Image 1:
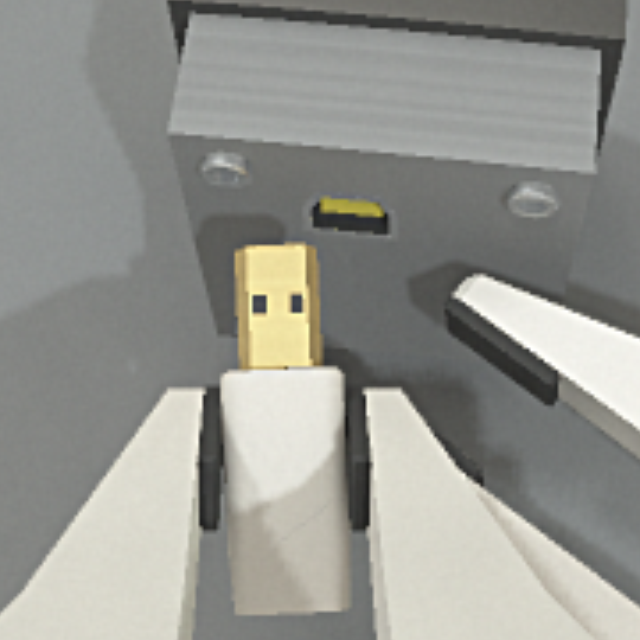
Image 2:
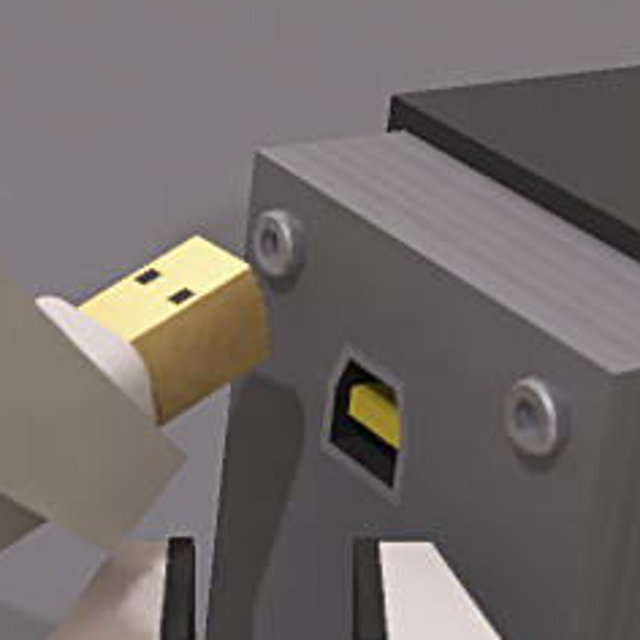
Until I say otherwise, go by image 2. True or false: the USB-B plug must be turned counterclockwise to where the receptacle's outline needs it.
True

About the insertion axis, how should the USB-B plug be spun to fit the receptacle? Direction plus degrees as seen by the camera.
CCW 4°

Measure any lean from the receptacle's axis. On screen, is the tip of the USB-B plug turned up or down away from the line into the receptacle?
up

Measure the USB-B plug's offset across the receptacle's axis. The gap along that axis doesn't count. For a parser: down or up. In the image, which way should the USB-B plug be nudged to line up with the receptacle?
down

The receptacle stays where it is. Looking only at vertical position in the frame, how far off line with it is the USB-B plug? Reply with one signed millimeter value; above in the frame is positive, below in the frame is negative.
+10.9 mm

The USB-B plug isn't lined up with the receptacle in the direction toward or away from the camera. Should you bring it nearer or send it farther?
Nearer
